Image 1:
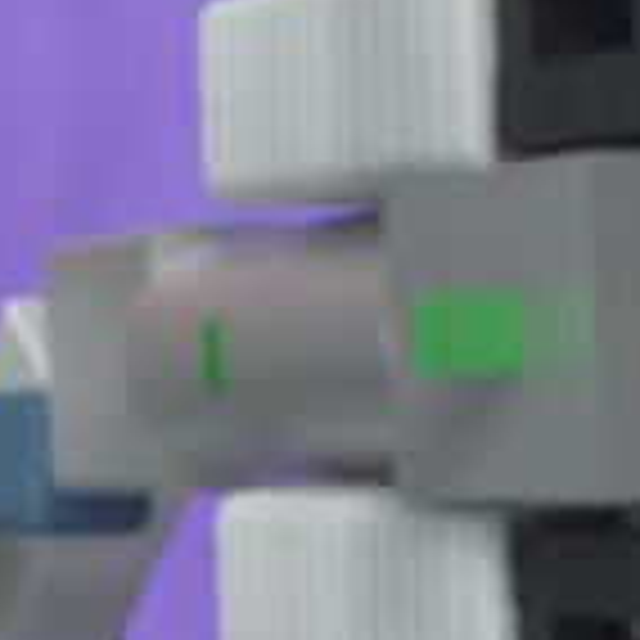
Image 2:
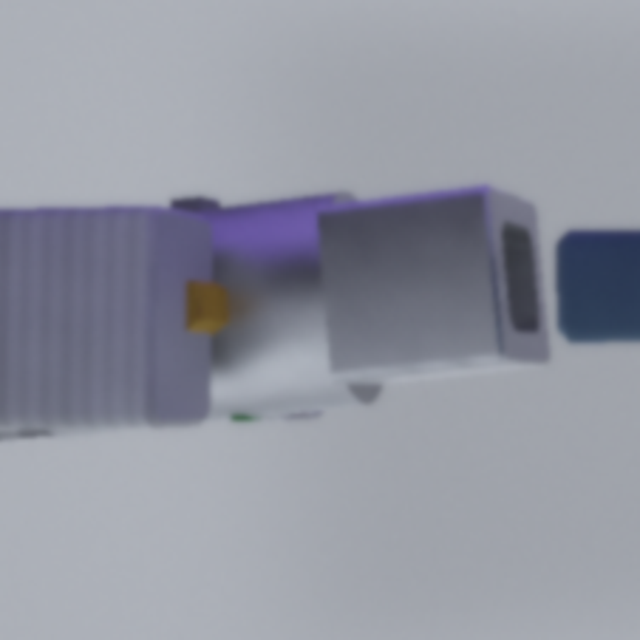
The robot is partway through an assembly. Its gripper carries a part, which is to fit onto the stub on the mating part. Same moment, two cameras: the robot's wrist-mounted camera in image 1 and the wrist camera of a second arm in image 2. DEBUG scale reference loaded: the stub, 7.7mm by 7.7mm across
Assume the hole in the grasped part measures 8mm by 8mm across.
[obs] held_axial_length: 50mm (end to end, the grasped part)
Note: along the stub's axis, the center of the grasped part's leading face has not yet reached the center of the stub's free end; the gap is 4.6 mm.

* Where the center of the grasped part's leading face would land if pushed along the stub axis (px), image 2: (583, 277)
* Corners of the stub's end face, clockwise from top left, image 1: (47, 403), (149, 405), (147, 522), (45, 523)
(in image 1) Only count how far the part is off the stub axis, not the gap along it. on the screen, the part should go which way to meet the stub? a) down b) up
a
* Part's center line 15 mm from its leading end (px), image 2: (324, 301)
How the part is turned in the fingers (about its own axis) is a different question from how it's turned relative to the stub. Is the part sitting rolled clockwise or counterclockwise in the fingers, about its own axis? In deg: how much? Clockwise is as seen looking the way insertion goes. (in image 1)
0°
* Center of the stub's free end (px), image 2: (566, 286)
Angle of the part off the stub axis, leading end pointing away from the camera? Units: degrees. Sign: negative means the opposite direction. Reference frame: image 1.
6
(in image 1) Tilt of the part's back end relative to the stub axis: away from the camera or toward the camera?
Toward
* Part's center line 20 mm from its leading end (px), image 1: (351, 350)
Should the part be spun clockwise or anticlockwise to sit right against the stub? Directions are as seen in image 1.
clockwise
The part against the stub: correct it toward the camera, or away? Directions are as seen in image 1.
toward the camera
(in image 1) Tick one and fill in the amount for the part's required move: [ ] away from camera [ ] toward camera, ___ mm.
Toward camera, 1 mm
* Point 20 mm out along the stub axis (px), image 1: (316, 470)
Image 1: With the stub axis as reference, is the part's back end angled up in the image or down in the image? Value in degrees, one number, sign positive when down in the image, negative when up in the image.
-1
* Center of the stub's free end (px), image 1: (98, 464)
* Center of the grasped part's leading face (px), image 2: (521, 278)
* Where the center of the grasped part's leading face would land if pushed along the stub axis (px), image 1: (110, 365)
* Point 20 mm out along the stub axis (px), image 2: (289, 291)
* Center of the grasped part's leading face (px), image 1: (156, 364)
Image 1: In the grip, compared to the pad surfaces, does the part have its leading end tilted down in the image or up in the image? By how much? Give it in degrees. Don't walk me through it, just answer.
1° down
